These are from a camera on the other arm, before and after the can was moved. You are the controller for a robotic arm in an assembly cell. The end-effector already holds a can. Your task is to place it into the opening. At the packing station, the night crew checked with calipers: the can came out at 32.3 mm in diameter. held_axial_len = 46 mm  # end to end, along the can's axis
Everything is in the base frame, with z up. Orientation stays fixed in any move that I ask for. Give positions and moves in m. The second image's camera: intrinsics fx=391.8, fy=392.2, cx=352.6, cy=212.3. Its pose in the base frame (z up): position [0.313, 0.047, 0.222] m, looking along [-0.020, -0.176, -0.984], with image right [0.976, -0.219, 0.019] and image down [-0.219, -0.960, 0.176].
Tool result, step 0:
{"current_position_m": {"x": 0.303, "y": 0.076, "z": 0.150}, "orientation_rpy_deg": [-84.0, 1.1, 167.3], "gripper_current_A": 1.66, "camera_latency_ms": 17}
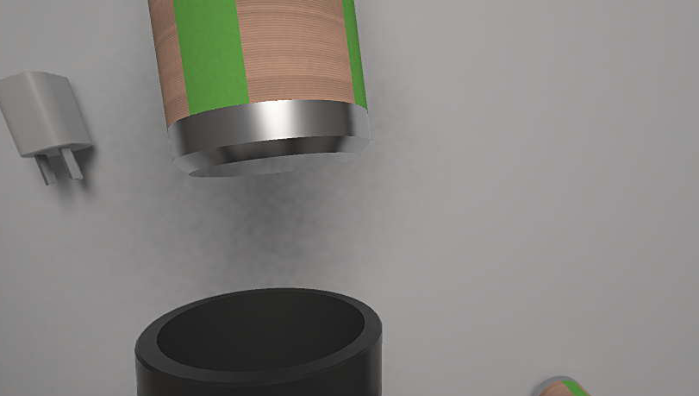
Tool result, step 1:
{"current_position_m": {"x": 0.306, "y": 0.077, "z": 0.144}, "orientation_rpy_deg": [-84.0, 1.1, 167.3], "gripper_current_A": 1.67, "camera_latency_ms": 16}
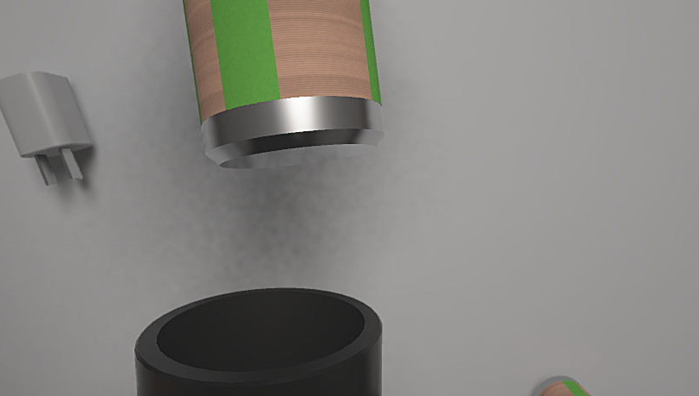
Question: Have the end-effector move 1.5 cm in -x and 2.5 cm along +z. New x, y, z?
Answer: {"x": 0.291, "y": 0.077, "z": 0.169}
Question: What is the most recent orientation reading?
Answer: [-84.0, 1.1, 167.3]
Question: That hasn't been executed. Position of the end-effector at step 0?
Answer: {"x": 0.303, "y": 0.076, "z": 0.150}
